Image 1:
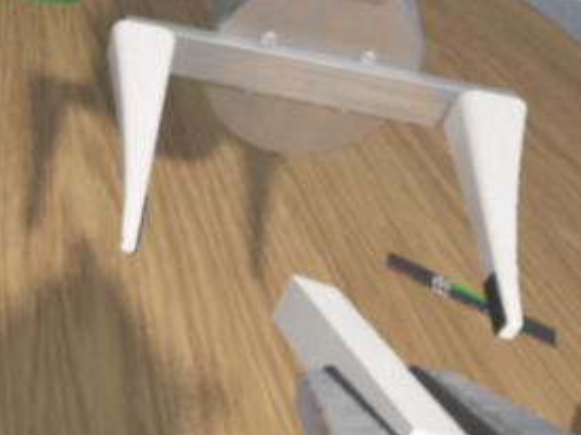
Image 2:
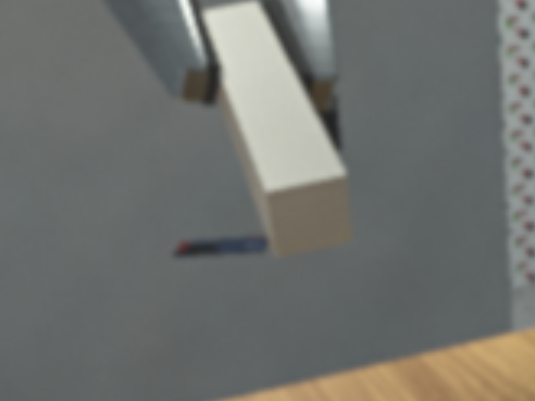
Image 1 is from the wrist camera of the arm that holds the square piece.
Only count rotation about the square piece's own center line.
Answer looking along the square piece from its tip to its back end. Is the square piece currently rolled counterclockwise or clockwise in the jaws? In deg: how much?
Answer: counterclockwise, 18 degrees
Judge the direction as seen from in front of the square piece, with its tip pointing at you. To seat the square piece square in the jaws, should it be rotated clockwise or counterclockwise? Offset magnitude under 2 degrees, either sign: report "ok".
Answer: clockwise
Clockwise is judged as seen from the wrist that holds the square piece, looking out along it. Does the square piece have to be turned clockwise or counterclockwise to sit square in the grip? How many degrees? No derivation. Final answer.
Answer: counterclockwise, 18 degrees
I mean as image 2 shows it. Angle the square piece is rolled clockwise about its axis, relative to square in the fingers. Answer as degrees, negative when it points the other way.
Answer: -18
